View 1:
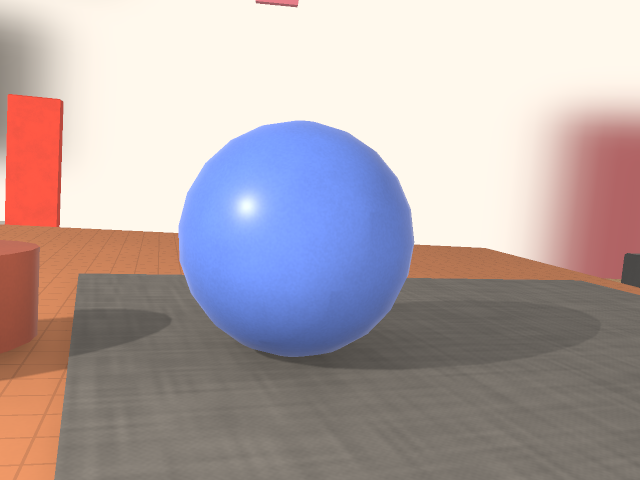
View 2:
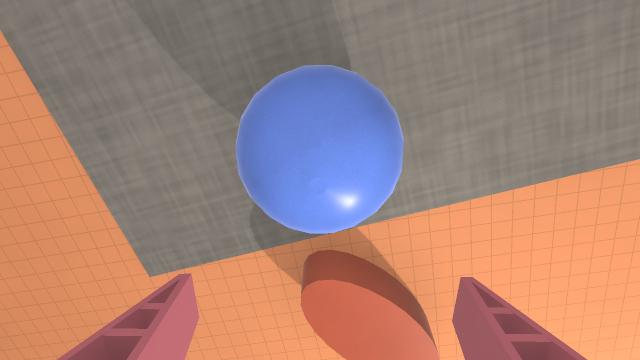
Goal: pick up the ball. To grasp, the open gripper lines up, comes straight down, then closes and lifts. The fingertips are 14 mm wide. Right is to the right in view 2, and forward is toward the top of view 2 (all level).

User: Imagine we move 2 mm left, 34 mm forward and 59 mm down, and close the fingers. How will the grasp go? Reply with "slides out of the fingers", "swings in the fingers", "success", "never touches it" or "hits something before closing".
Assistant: slides out of the fingers

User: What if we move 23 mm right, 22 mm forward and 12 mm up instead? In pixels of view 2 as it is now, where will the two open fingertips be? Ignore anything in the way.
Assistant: [277, 254] and [609, 257]

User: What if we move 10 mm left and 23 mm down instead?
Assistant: [188, 244] and [401, 246]
